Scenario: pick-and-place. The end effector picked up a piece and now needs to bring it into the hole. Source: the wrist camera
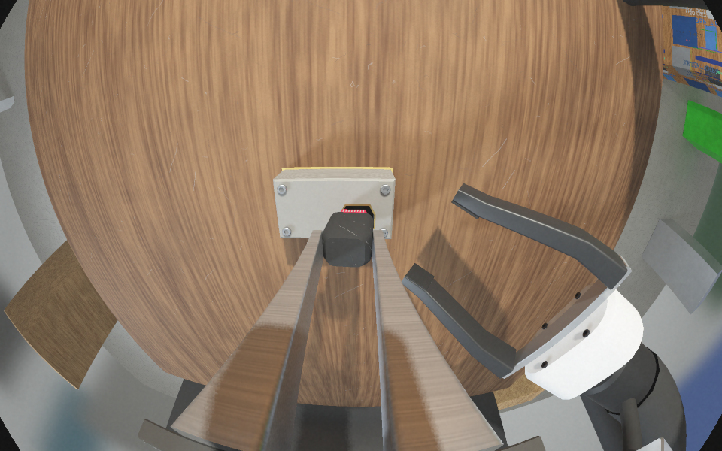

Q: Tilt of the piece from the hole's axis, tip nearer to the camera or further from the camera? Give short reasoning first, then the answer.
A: If it were straight, the piece would be seen about 25° from end-on
It's seen about 23° from end-on
Its back end leans 25 - 23 = 2° nearer to the camera, so its tip points further from the camera
Final answer: further
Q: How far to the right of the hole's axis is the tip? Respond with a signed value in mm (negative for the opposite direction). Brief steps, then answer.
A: Tip at x=353, y=220, hole at x=357, y=217
Gap along the axis ≈ 4.1 mm
Pushed straight in, it lands at x=354, y=217
Its miss has a component of 3.4 px to the left
Scale that way ≈ 1.73 px/mm
Offset = 3.4 / 1.73 = 2.0 mm
Final answer: -2.0
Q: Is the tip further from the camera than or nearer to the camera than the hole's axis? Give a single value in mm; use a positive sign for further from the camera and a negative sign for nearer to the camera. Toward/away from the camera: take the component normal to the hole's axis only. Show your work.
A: Tip at x=353, y=220, hole at x=357, y=217
Gap along the axis ≈ 4.1 mm
Pushed straight in, it lands at x=354, y=217
Its miss has a component of 0.6 px further from the camera
Scale that way ≈ 1.57 px/mm
Offset = 0.6 / 1.57 = 0.4 mm
Final answer: 0.4
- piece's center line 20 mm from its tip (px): x=349, y=235
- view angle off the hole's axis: 24°
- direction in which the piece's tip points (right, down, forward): [0.08, -0.38, 0.92]
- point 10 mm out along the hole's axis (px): x=357, y=224
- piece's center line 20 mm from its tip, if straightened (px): x=353, y=237
